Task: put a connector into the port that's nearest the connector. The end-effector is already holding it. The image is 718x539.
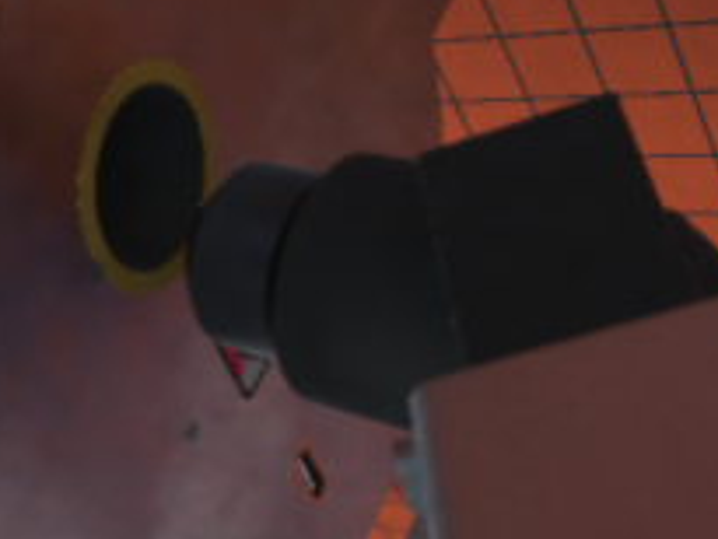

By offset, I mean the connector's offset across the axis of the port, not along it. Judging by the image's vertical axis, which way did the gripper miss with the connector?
Down

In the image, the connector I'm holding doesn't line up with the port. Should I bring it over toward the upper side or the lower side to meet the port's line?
upper

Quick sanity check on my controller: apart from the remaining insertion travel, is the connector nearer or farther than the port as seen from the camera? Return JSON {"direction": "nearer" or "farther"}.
{"direction": "farther"}

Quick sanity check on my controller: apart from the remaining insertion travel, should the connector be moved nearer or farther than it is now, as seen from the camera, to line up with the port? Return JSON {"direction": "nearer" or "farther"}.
{"direction": "nearer"}

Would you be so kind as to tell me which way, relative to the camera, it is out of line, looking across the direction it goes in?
Away from the camera

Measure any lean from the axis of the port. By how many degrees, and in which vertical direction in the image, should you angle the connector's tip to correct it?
5.0° down

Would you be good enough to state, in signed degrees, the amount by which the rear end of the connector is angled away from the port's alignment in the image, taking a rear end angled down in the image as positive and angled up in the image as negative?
+5.0°

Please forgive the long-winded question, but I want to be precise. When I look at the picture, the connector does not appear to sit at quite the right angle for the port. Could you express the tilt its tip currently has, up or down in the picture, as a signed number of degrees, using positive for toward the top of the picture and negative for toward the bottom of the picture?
+5.0°
